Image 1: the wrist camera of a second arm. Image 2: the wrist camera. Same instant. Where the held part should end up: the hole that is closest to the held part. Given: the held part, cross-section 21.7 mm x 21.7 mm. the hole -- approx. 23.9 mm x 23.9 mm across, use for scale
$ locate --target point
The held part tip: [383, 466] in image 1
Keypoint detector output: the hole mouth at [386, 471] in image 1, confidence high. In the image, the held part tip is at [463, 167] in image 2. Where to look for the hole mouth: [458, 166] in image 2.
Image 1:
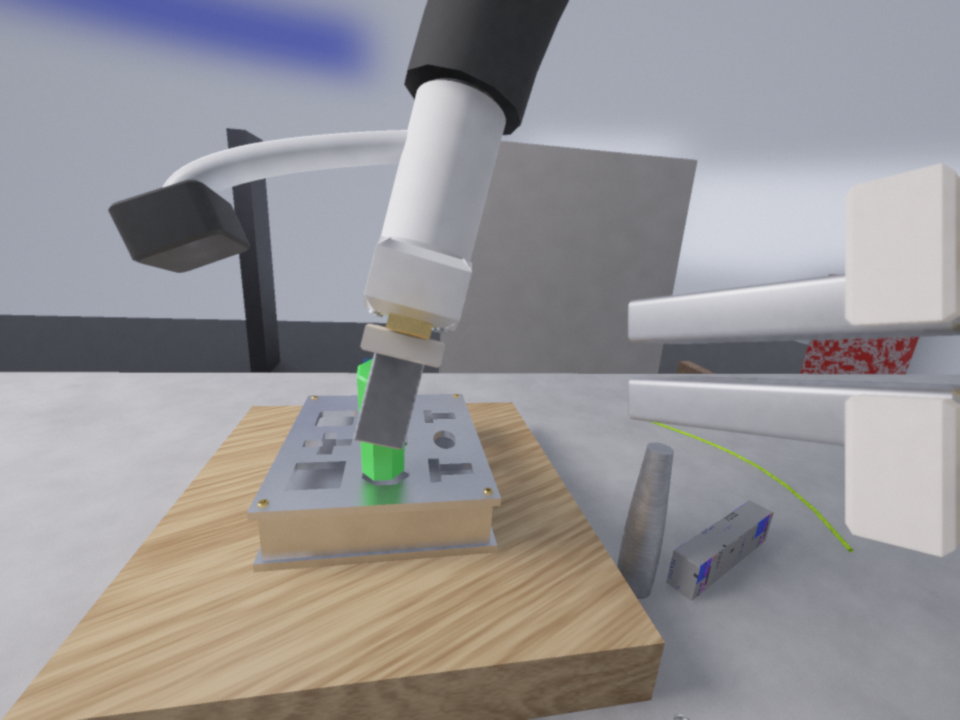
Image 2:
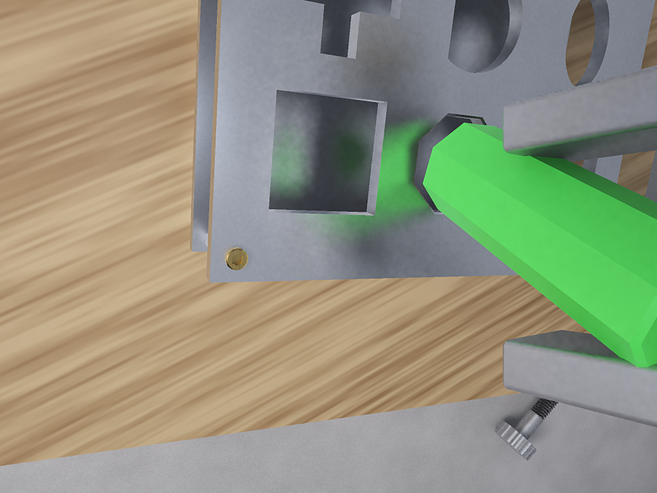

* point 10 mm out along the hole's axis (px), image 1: [386, 455]
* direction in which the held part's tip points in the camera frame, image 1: [-0.10, 0.84, 0.53]
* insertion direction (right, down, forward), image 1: [-0.06, 0.95, 0.29]
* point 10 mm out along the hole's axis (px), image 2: [484, 169]
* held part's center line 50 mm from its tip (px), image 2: [632, 274]
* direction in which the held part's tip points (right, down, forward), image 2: [-0.34, -0.48, 0.81]
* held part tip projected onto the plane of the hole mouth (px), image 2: [454, 165]
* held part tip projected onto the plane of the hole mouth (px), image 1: [383, 472]
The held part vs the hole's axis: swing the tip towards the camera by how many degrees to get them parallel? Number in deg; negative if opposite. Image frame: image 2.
-0.9
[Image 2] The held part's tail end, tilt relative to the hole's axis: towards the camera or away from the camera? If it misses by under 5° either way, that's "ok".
ok
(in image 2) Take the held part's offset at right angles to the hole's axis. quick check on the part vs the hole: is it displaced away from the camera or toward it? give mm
toward the camera, 1.2 mm
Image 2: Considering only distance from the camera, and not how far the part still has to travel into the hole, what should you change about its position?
Move it farther from the camera
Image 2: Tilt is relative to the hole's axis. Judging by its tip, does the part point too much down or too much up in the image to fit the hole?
up
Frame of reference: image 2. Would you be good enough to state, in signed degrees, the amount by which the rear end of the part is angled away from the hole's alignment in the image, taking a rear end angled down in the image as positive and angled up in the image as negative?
+15.2°
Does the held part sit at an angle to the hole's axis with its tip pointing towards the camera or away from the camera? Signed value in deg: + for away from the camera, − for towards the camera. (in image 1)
15.2
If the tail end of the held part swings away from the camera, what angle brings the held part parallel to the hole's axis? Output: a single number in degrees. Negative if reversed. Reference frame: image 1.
15.2
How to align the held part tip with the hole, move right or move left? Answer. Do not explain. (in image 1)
right
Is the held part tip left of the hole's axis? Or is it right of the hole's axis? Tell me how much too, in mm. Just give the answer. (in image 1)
left, 1.2 mm
